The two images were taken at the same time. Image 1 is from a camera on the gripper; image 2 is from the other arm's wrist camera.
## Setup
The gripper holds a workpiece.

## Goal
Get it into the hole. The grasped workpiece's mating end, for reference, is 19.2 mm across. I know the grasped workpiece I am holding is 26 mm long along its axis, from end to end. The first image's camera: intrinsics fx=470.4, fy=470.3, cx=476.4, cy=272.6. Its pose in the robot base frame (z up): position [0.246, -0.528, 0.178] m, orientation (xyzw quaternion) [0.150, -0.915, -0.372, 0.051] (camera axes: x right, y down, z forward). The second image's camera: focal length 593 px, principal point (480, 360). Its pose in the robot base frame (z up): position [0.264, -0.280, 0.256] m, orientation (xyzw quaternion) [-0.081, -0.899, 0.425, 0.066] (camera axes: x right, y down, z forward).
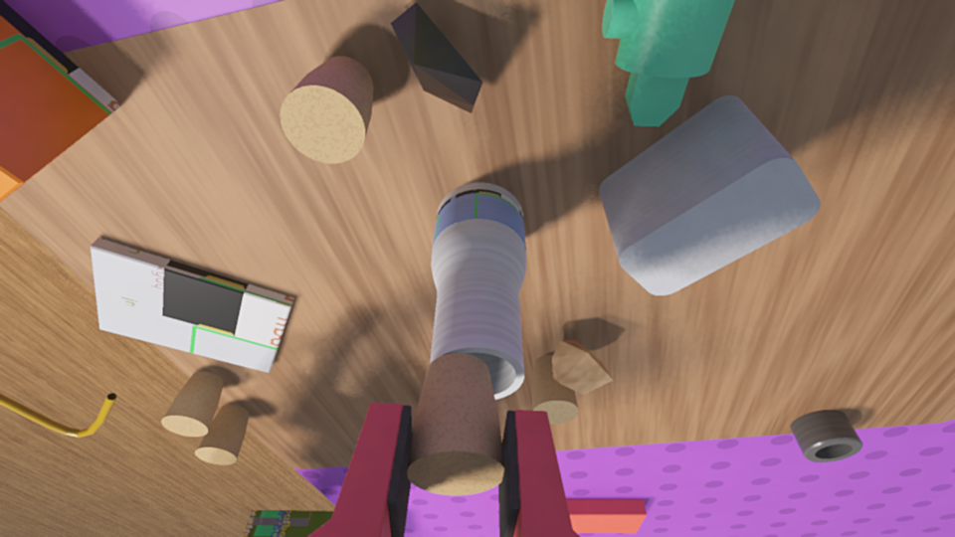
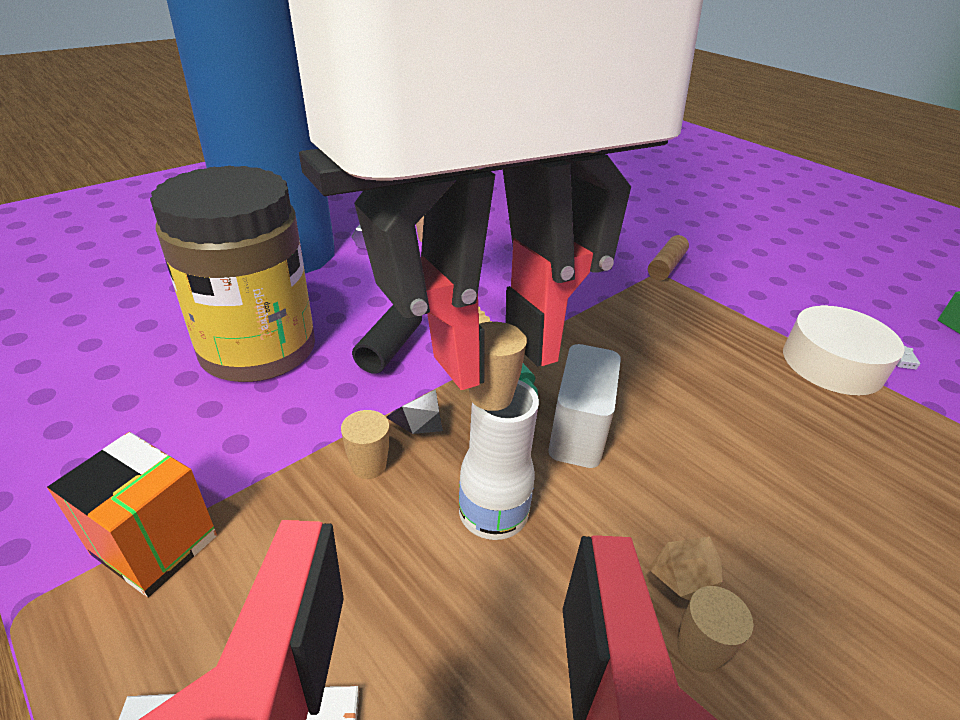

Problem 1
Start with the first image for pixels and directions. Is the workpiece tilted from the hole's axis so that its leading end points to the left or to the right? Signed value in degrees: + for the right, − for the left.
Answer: -2
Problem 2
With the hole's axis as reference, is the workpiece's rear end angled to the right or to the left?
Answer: right
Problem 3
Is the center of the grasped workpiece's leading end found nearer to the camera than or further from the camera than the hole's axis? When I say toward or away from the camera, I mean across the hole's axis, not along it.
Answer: nearer
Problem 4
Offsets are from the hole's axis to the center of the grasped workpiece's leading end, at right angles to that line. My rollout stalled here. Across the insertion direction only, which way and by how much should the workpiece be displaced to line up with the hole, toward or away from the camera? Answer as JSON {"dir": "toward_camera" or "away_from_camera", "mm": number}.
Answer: {"dir": "away_from_camera", "mm": 2.5}
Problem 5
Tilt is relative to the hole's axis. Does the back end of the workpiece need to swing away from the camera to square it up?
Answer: Yes
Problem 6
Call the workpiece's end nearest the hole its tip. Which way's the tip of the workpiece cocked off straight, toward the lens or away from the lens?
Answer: Away
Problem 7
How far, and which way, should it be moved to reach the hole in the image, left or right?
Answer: 4.7 mm right
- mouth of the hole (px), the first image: (476, 376)
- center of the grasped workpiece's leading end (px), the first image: (458, 372)
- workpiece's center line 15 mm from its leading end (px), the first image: (456, 428)
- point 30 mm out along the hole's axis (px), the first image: (473, 499)
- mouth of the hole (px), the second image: (505, 398)
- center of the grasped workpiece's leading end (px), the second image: (490, 396)
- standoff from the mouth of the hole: 0.8 mm
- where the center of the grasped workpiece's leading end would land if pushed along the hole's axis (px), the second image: (490, 398)
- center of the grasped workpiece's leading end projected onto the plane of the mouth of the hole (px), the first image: (458, 369)
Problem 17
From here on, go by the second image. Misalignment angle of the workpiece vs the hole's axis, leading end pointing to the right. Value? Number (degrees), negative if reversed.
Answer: 0
